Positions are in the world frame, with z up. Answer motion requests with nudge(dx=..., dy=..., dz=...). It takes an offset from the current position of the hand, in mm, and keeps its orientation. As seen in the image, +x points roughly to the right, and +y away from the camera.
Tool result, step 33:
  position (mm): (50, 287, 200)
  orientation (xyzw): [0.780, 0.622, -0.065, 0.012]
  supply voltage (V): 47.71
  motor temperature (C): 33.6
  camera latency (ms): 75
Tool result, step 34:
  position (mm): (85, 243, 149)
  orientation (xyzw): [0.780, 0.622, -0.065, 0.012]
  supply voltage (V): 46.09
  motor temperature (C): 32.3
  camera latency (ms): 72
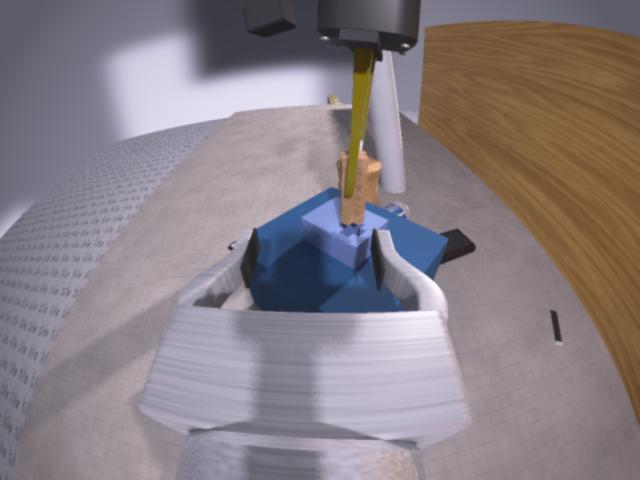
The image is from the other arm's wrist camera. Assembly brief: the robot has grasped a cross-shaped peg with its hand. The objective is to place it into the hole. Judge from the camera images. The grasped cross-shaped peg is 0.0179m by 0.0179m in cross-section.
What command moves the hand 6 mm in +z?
nudge(dx=0, dy=0, dz=6)

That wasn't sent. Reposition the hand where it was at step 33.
nudge(dx=-35, dy=44, dz=51)
